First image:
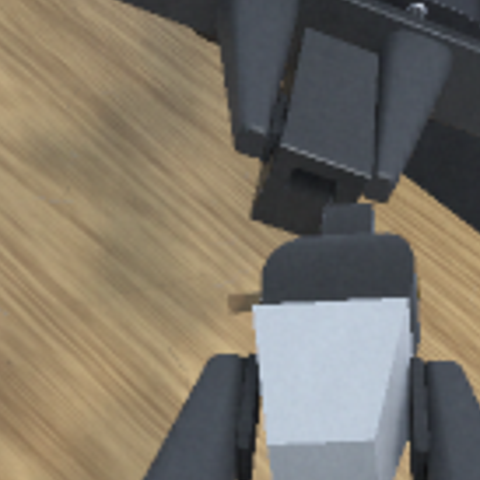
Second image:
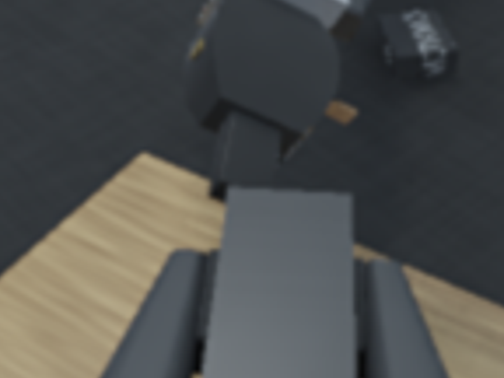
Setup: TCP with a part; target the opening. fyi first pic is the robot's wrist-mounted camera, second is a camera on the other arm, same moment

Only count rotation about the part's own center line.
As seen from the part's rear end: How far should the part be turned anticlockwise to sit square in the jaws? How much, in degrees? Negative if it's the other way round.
-7

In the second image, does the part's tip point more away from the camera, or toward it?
toward

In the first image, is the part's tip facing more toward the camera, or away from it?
away
